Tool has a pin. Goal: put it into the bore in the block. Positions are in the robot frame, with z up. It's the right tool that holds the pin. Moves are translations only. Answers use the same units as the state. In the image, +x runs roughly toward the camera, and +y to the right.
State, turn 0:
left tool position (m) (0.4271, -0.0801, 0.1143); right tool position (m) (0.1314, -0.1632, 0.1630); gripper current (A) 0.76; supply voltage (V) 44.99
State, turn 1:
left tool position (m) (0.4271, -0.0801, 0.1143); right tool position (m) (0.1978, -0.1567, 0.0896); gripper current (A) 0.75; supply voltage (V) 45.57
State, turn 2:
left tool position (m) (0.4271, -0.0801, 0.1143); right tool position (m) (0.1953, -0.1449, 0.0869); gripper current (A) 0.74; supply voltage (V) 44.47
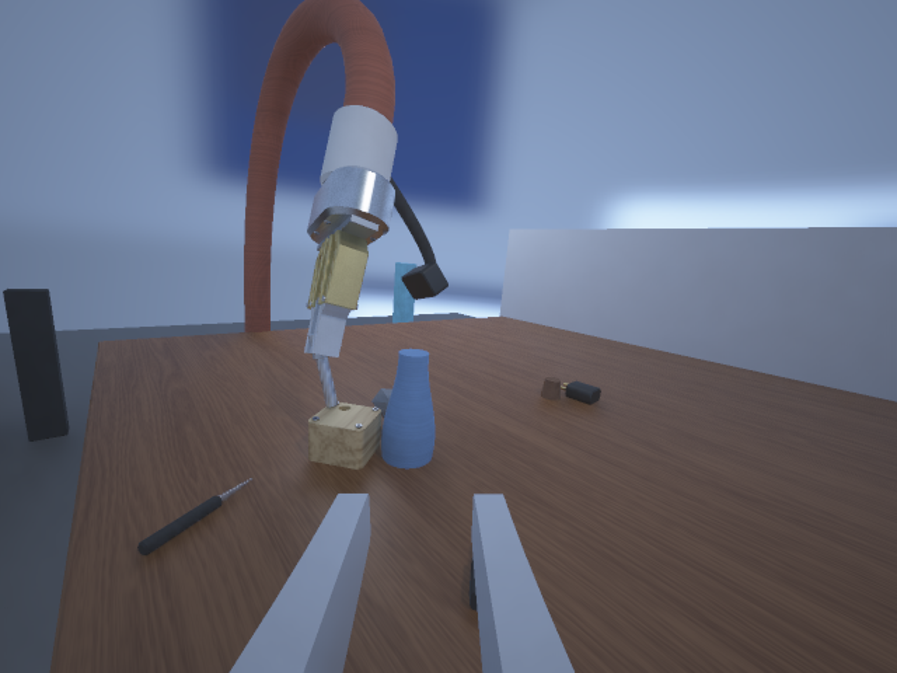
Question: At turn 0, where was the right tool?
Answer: (0.1314, -0.1632, 0.1630)

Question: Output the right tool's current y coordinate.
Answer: -0.1449

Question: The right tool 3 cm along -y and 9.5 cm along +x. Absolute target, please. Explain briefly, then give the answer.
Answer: Now at (0.1953, -0.1449, 0.0869)
Move by (0.0950, -0.0300, 0.0000)
x: 0.1953 + 0.0950 = 0.2903
y: -0.1449 - 0.0300 = -0.1749
z: 0.0869 + 0.0000 = 0.0869
Answer: (0.2903, -0.1749, 0.0869)
